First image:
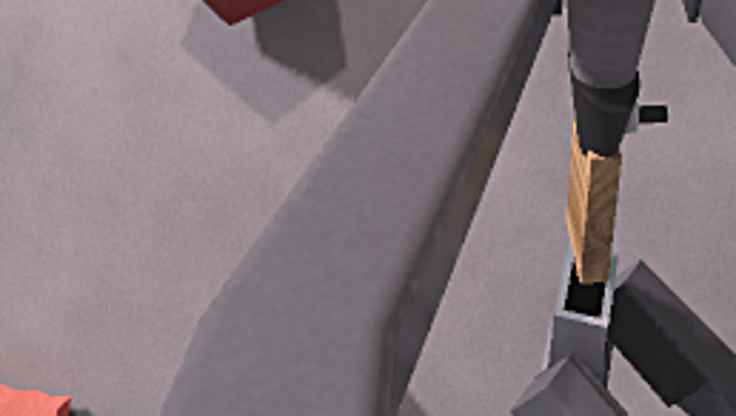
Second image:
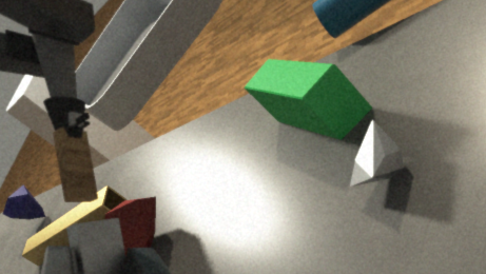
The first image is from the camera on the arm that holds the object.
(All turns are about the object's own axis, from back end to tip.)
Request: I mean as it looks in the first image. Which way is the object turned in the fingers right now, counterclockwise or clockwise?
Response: counterclockwise

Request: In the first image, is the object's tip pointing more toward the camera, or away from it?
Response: away

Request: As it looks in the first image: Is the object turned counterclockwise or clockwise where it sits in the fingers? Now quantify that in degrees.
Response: counterclockwise, 6°

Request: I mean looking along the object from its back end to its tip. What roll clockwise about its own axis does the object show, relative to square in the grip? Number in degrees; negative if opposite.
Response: -6

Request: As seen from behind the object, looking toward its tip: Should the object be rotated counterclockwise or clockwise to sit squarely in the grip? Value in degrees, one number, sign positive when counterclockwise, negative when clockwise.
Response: -6
